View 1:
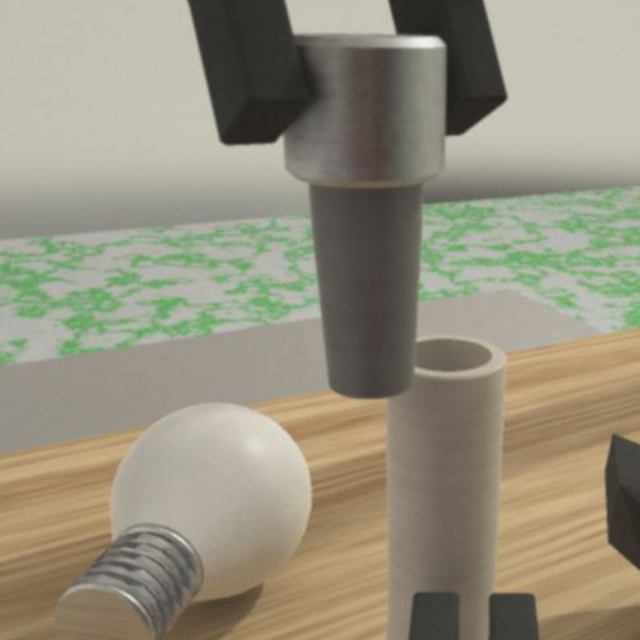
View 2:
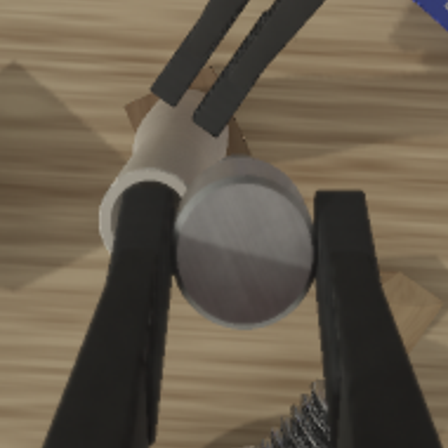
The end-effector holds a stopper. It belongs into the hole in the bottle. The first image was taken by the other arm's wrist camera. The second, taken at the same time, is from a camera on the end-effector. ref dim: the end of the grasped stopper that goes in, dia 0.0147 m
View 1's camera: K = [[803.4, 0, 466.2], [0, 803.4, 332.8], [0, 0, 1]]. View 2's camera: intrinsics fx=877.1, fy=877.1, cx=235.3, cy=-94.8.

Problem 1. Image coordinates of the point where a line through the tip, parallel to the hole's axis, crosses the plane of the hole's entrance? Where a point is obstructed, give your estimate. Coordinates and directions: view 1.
(371, 390)
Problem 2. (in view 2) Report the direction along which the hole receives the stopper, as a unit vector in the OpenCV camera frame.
[0.01, 0.10, 0.99]
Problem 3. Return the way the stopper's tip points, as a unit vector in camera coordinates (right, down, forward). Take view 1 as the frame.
[-0.02, 0.93, 0.37]
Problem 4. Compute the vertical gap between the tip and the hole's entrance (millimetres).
1.5
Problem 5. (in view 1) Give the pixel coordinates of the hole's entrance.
(446, 354)
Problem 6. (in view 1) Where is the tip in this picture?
(371, 380)
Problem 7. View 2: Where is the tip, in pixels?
(239, 187)
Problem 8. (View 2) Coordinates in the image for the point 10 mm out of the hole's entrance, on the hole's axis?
(143, 234)
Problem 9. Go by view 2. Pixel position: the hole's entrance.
(149, 220)
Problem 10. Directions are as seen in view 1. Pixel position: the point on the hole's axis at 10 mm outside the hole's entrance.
(447, 295)
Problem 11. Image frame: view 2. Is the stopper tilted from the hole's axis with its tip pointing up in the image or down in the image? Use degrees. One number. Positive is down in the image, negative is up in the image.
+1
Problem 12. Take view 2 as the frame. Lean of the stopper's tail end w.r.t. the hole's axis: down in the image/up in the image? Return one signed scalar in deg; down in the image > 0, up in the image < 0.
-1
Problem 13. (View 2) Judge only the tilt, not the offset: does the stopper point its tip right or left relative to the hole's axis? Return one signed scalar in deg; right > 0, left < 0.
-1
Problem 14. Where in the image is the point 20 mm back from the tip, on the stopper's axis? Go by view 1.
(367, 246)
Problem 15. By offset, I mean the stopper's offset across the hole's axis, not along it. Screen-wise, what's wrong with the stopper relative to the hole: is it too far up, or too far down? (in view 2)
It's too far up on the screen.
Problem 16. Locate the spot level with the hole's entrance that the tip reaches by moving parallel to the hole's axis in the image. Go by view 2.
(239, 185)
